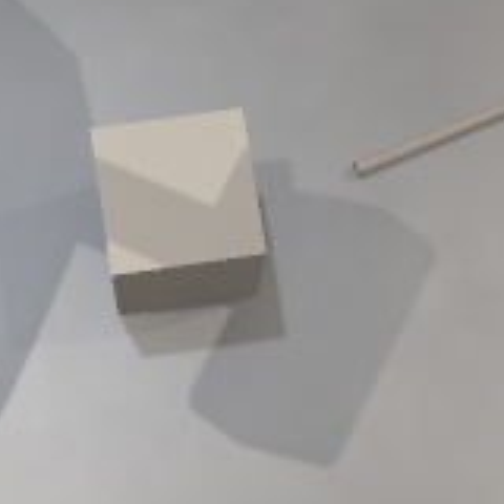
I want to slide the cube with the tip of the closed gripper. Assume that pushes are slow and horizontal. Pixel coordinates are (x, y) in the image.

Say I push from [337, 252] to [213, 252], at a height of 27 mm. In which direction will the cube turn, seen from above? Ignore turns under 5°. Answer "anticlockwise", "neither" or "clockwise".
clockwise
